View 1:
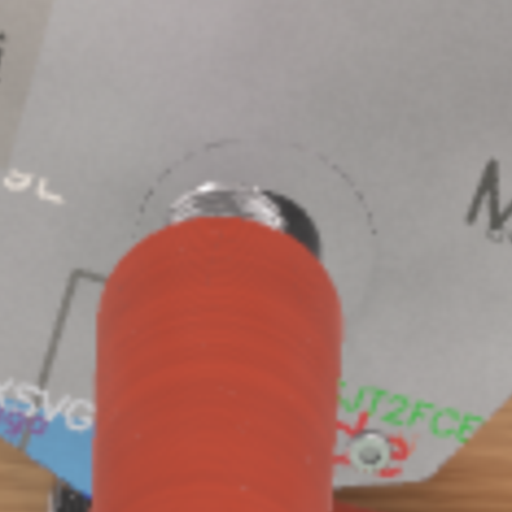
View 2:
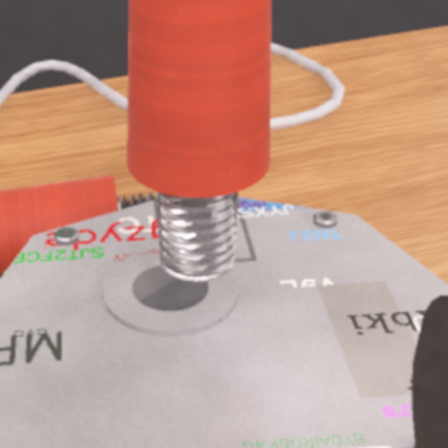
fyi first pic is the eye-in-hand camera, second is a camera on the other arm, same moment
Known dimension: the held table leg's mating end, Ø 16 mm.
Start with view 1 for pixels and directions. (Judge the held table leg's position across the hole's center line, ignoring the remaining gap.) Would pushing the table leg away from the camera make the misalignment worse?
No

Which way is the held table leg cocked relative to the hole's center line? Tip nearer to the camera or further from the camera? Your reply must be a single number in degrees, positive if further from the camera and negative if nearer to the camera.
0
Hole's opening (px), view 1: x=253, y=251
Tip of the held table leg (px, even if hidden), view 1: x=223, y=238
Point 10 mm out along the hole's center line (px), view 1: x=252, y=285
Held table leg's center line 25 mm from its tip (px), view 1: x=219, y=332
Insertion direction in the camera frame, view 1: [0.09, -0.43, 0.90]
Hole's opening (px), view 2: x=170, y=286
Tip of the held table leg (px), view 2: x=197, y=261
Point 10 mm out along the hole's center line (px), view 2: x=169, y=249
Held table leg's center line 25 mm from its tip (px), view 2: x=198, y=153
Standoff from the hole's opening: 10 mm
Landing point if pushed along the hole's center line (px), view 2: x=196, y=299
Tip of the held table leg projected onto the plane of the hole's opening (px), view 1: x=225, y=204

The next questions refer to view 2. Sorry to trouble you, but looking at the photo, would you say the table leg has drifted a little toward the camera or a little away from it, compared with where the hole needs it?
toward
